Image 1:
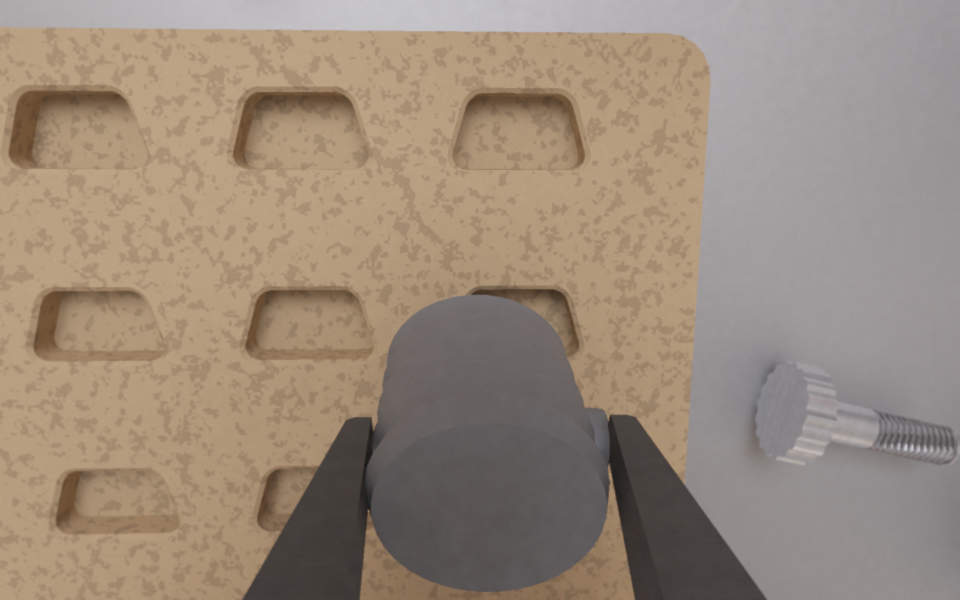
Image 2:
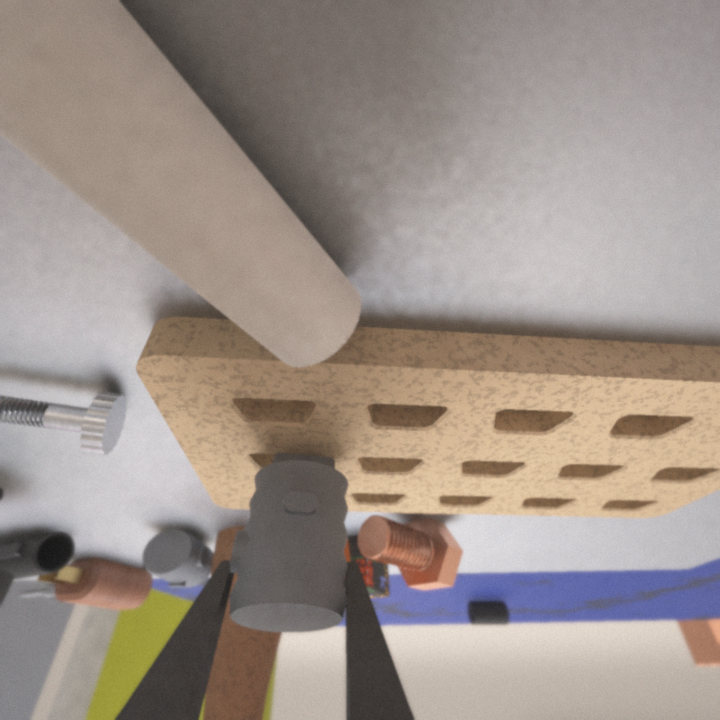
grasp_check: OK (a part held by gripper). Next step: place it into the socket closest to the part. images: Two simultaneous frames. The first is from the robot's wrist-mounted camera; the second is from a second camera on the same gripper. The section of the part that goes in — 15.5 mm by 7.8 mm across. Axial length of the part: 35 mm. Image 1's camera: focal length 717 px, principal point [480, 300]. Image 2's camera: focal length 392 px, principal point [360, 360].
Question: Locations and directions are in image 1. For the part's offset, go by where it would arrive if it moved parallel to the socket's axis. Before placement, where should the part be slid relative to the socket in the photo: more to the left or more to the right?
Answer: It should be slid more to the right.

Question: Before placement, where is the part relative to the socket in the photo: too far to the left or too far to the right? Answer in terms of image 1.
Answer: It's too far to the left.

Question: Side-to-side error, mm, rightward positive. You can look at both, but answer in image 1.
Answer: -5.7 mm

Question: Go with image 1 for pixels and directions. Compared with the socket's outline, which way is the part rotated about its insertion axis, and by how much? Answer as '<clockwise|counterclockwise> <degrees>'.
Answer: clockwise 5

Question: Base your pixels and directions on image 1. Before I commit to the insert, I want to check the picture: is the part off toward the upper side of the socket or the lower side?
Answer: It's off toward the lower side in the picture.

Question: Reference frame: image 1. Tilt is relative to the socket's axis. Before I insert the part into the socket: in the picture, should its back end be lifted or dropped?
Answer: Lifted

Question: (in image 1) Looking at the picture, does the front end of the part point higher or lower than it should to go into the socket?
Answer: higher

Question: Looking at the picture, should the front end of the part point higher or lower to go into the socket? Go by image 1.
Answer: lower
